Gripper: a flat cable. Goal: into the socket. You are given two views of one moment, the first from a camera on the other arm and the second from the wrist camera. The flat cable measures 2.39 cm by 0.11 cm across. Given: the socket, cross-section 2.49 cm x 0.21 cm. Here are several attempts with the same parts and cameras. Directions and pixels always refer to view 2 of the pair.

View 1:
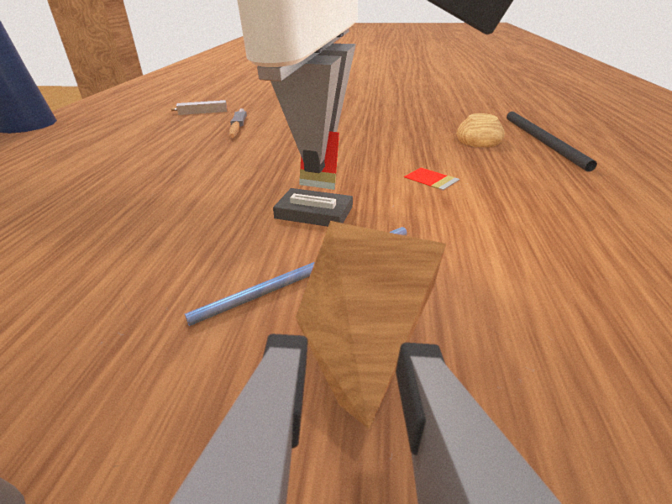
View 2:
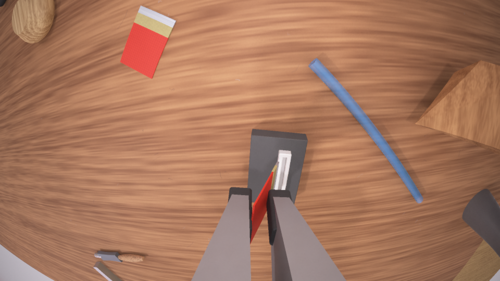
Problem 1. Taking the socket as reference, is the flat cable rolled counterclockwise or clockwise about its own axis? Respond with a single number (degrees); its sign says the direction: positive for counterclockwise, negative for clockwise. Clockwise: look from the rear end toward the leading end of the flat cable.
-1
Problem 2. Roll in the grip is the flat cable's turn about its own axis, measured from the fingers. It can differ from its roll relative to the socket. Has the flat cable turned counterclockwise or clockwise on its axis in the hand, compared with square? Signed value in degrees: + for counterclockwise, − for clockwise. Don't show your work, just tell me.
0
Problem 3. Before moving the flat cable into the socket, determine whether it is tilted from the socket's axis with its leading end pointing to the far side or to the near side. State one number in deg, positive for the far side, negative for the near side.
3
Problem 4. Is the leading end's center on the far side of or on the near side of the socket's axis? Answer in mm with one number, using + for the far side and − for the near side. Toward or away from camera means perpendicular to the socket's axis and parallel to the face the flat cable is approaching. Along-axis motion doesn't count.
-2.2
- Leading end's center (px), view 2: (274, 181)

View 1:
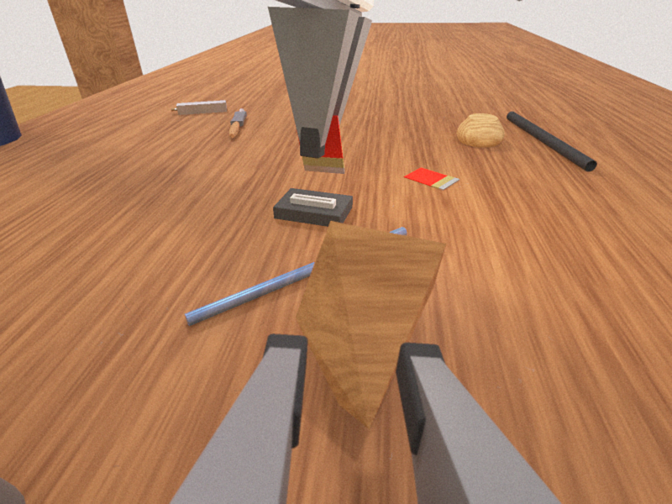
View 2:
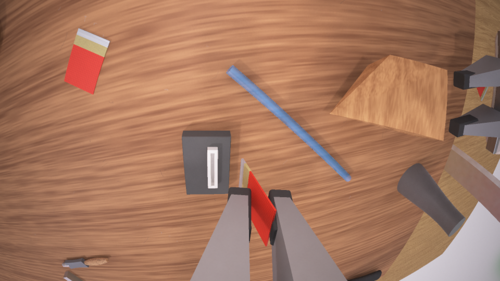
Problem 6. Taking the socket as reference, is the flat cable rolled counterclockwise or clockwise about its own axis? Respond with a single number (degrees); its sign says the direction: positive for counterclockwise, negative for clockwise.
0
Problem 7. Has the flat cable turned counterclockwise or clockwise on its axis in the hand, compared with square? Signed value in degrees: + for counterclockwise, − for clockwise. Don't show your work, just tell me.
-1
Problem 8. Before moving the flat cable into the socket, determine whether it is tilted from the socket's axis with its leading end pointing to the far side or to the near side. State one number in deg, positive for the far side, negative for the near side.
-4
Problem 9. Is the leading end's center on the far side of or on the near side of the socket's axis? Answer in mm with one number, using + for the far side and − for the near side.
-11.6
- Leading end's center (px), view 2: (240, 177)

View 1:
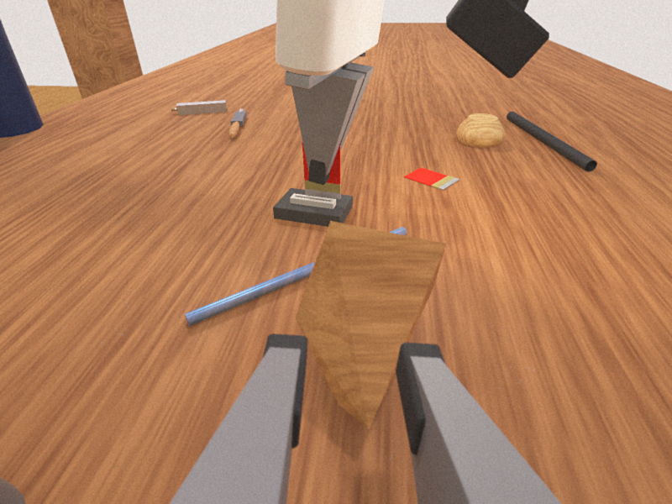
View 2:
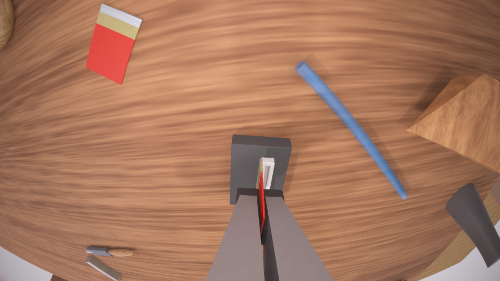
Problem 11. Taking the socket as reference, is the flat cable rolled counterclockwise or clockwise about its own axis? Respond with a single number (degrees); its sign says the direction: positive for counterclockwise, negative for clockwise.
0
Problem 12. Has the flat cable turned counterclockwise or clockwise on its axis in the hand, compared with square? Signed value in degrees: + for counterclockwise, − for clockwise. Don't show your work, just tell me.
0
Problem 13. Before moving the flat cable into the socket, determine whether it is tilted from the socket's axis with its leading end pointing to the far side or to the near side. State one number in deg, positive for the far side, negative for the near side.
0
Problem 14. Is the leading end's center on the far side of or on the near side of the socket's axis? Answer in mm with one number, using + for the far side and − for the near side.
-5.9
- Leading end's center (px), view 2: (258, 176)
